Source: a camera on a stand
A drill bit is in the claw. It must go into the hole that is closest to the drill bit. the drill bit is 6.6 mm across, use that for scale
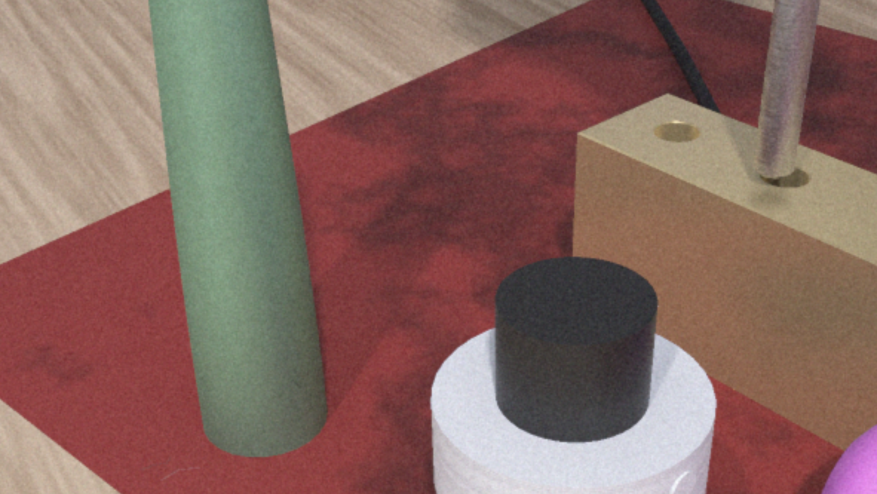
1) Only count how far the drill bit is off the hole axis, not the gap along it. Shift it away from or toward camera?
Away

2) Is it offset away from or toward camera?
Toward

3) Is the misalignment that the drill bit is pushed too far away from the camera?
No

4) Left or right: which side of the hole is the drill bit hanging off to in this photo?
left

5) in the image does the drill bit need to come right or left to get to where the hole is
right
